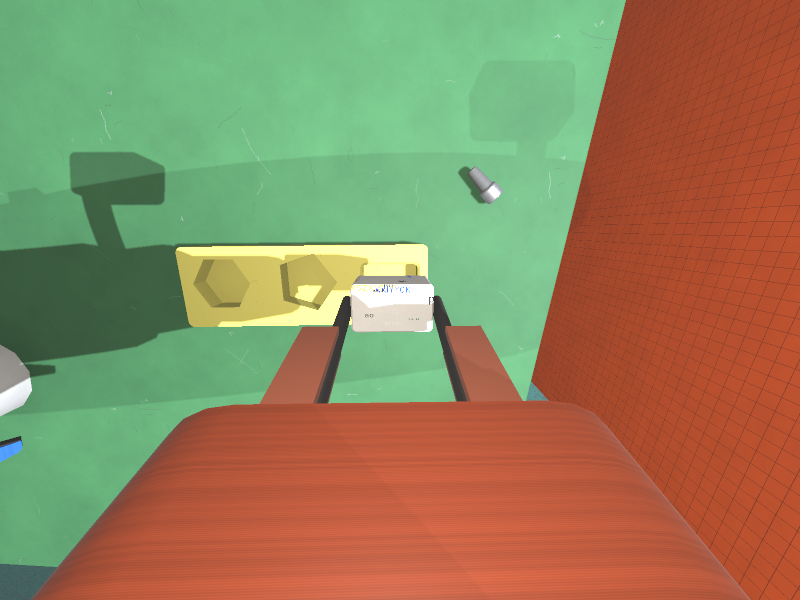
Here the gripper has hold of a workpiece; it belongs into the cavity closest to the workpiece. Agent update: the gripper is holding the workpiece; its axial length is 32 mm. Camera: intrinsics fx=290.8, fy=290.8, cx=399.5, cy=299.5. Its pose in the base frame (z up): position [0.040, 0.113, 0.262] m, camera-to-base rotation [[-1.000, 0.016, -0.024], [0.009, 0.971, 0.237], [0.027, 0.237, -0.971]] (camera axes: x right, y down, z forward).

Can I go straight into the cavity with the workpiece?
Not yet. Shift the workpiece 2 mm to the left and 1 mm toward the bottom of the picture. Then push it straight in.
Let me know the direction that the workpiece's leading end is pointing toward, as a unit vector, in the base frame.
[0.00, 0.00, -1.00]
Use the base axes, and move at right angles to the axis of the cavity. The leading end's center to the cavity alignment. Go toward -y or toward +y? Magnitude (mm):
+y, 1 mm
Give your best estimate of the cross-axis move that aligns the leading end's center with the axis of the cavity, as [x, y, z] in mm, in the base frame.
[1.6, 1.1, 0.0]
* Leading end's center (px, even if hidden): [392, 295]
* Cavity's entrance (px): [390, 281]
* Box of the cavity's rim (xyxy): [362, 264, 417, 298]
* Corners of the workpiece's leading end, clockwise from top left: [358, 276], [425, 276], [425, 314], [359, 314]
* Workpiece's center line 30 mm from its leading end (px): [392, 308]
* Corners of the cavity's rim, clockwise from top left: [362, 265], [417, 264], [417, 297], [363, 298]
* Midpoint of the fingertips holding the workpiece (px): [392, 303]
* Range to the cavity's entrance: 24.7 cm
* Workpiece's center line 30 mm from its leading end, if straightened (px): [392, 308]
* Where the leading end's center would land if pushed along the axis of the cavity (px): [392, 280]
